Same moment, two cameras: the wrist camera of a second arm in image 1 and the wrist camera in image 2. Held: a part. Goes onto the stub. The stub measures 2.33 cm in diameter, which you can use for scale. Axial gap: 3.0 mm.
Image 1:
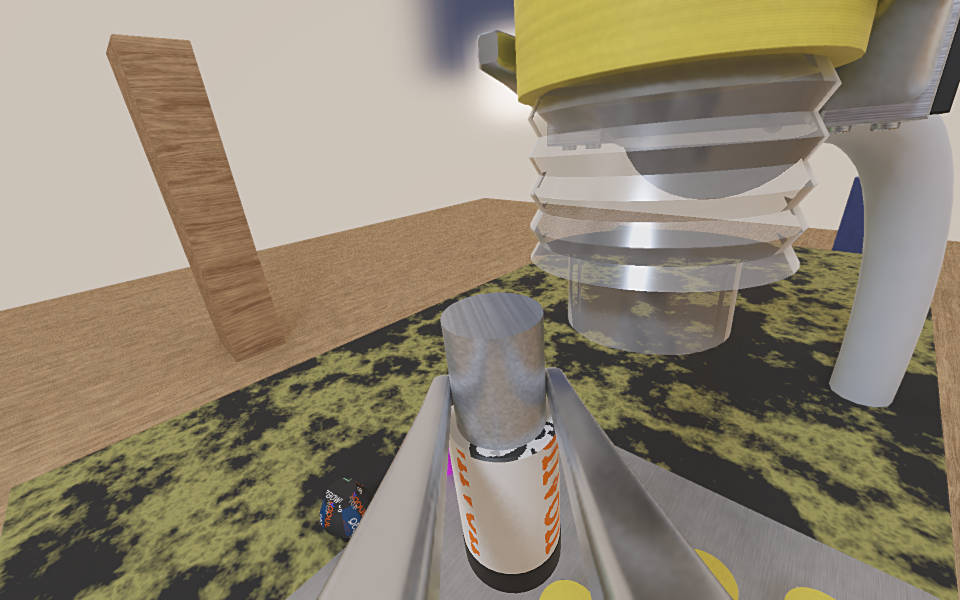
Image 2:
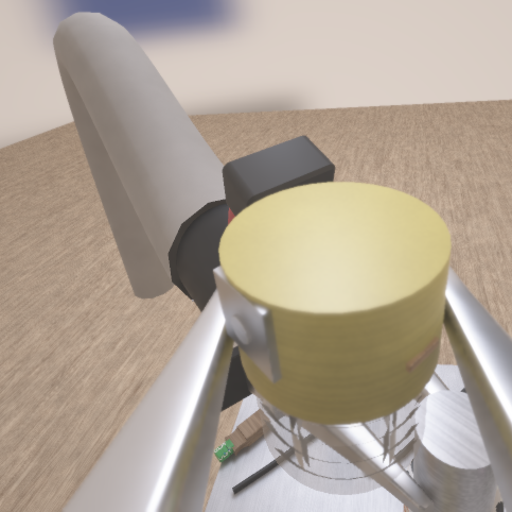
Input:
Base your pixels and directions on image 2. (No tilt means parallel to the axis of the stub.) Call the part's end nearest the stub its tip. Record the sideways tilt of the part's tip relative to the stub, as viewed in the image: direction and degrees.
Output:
Left, 1.6°

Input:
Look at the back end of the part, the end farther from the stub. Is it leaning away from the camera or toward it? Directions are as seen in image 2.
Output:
Toward it

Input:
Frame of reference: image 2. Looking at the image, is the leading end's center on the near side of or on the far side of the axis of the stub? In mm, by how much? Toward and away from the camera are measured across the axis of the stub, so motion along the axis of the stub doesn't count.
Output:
9 mm to the near side
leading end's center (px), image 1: (643, 319)
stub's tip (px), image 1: (491, 313)
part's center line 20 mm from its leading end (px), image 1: (652, 211)
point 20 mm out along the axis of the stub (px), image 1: (483, 226)
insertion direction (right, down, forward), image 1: [0.10, 0.91, 0.41]
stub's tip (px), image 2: (458, 425)
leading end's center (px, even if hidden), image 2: (343, 435)
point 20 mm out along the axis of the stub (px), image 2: (462, 372)
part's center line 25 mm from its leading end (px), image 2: (340, 371)
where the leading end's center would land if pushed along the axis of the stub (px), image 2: (344, 443)
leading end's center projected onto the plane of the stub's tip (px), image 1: (642, 334)

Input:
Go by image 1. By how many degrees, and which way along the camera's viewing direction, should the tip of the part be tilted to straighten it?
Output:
3.7° away from the camera

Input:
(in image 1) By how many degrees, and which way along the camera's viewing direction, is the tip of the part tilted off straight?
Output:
3.7° toward the camera
